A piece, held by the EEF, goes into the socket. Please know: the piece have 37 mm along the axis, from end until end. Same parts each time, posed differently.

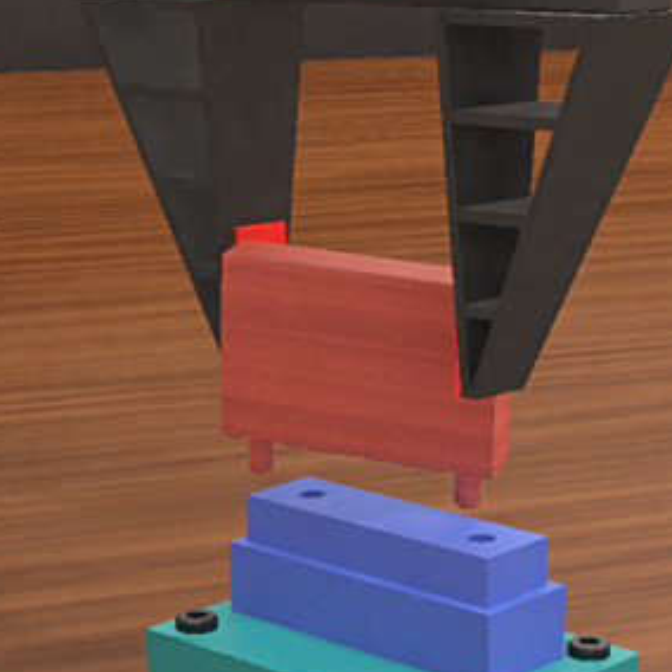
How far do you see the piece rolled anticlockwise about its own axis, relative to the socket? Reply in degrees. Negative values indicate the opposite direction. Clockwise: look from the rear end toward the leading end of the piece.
21.5
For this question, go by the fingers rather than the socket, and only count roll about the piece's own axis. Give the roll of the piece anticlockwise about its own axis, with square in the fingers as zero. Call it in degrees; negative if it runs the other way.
21.1
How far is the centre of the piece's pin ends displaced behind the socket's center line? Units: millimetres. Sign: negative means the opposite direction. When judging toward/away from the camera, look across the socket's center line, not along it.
8.3
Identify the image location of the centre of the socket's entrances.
[393, 515]
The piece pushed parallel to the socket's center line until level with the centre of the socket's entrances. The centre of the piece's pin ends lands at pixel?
[362, 499]
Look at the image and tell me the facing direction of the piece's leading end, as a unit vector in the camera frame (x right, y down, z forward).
[-0.03, 0.95, 0.31]

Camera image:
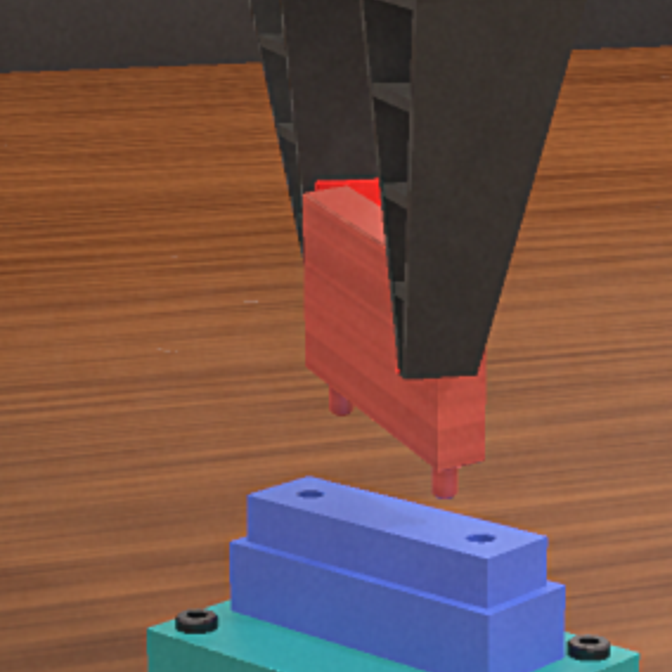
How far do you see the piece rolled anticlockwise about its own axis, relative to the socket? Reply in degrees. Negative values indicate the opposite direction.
-21.0
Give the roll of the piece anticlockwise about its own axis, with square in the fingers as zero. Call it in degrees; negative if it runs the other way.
11.6
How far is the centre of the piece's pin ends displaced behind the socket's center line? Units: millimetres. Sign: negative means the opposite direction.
9.3
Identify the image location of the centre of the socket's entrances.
[393, 515]
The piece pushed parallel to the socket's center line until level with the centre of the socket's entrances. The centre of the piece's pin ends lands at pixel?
[391, 497]
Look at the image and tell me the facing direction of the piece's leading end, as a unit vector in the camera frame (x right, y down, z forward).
[0.00, 0.94, 0.34]

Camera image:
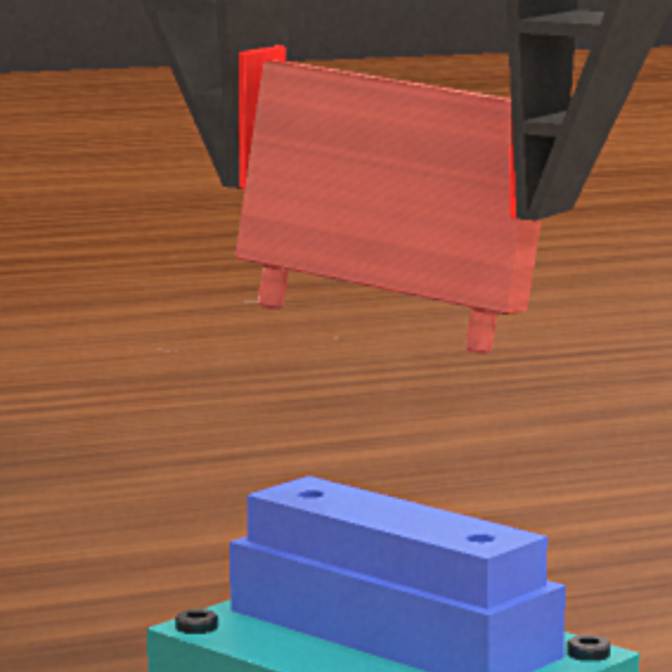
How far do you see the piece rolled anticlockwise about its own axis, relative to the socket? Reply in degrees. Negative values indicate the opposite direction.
15.8
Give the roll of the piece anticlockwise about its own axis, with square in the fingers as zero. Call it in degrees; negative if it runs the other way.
7.2
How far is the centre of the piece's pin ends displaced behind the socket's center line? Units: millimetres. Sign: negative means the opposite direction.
-6.6
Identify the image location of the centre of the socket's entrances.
[393, 515]
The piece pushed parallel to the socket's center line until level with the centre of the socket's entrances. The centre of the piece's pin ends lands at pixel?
[371, 527]
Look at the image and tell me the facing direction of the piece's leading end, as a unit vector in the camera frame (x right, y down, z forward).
[-0.15, 0.98, 0.10]

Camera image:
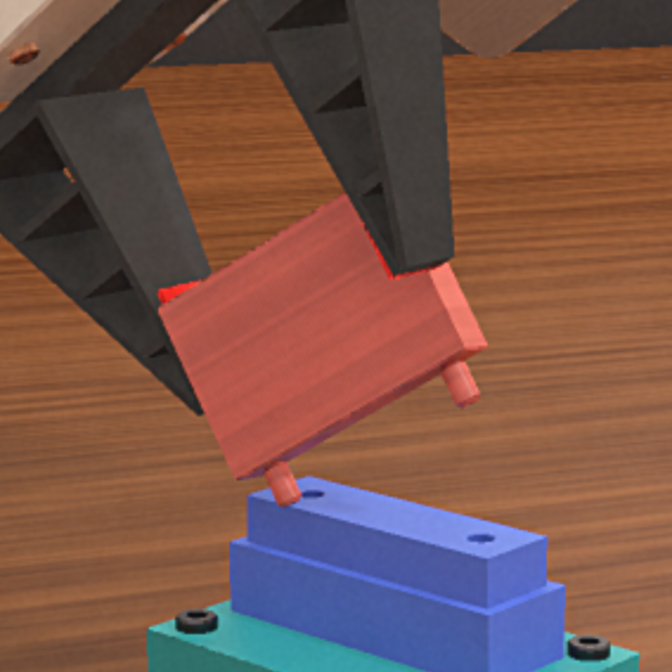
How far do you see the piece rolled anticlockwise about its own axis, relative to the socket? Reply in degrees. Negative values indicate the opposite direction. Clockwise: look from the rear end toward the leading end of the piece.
16.6
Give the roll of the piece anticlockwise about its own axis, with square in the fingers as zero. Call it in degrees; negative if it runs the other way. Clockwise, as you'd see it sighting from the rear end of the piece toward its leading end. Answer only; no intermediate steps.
16.6
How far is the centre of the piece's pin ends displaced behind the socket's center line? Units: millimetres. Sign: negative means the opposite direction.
-2.6
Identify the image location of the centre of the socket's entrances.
[393, 515]
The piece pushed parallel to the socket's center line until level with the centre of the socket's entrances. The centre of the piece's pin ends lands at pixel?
[379, 520]
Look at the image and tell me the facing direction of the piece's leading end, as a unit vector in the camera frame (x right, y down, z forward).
[0.43, 0.88, -0.21]

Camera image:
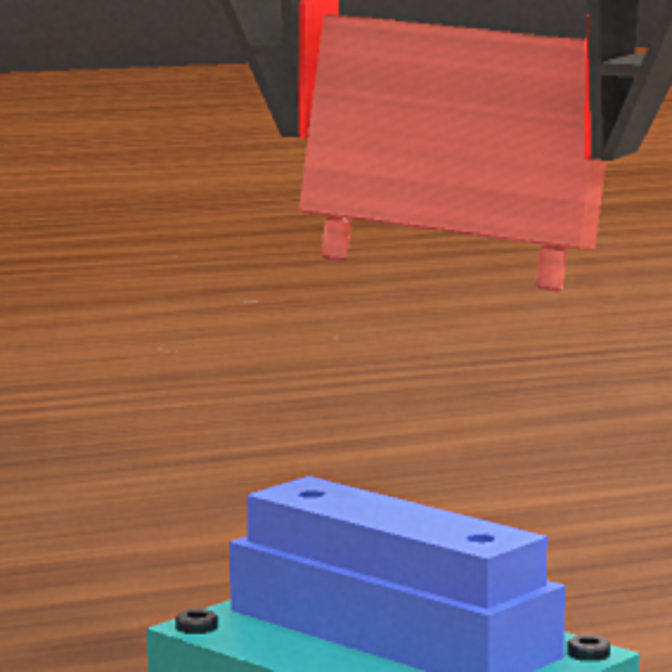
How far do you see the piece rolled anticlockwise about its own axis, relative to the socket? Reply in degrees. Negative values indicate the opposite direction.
19.4
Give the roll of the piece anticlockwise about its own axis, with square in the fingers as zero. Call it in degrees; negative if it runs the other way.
4.6
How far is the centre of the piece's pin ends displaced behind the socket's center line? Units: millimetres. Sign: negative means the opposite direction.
-1.9
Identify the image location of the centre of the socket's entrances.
[393, 515]
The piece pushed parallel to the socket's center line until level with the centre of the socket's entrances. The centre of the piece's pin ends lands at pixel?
[437, 519]
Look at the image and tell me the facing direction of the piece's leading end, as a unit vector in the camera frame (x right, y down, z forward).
[-0.13, 0.99, 0.02]

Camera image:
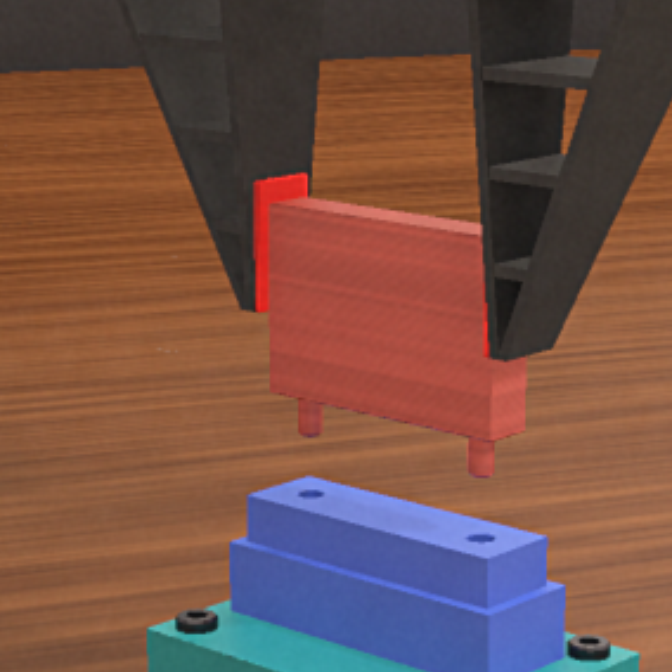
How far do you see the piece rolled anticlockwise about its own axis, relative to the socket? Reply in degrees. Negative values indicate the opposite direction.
0.0
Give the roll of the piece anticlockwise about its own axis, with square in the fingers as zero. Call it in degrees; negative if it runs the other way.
0.0
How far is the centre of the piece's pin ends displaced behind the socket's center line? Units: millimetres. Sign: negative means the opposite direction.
0.0
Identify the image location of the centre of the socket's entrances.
[393, 515]
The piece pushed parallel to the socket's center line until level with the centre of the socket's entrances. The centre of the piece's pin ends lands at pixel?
[393, 515]
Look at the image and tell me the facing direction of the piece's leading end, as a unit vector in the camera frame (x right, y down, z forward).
[0.00, 0.98, 0.18]

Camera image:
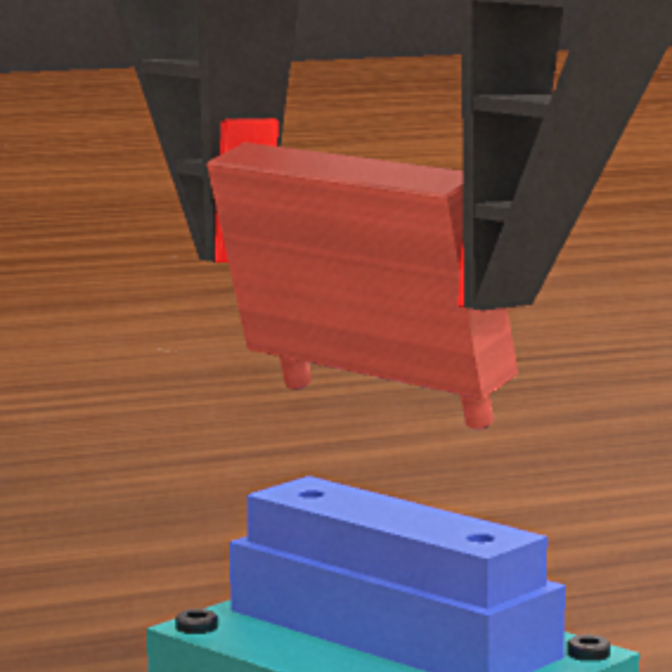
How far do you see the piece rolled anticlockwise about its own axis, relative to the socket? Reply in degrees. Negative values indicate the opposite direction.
0.0
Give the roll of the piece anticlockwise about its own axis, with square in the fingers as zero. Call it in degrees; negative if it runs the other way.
0.0
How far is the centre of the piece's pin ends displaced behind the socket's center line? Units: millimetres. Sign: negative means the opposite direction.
-20.4
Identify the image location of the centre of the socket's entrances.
[393, 515]
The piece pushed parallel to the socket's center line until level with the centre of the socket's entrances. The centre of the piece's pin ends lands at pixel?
[386, 556]
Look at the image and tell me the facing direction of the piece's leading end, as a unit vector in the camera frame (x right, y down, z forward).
[0.17, 0.91, 0.37]

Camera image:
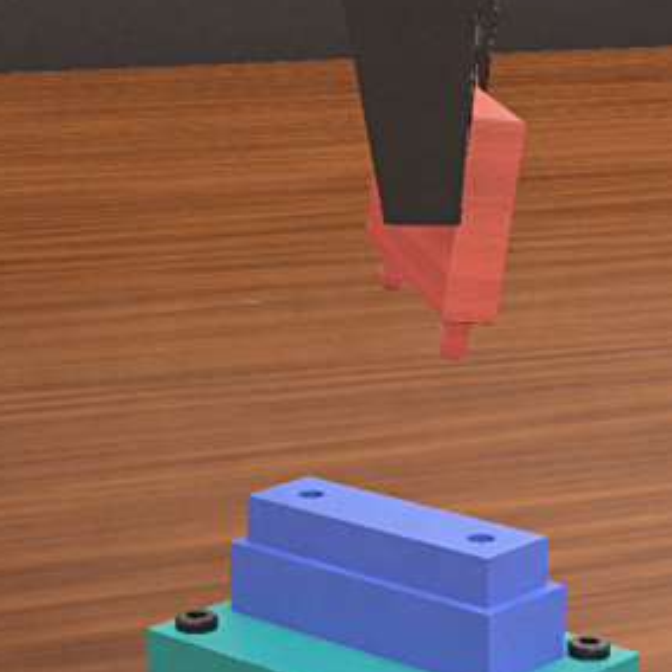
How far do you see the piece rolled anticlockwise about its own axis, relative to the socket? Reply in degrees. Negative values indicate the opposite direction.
-33.4
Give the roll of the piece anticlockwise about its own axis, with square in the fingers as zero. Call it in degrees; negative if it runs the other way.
20.6
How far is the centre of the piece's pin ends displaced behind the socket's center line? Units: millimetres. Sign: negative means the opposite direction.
4.3
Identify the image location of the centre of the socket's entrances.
[393, 515]
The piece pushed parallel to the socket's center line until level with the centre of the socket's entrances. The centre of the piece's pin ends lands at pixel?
[418, 507]
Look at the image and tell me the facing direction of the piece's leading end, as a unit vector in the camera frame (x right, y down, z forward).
[-0.14, 0.96, 0.25]
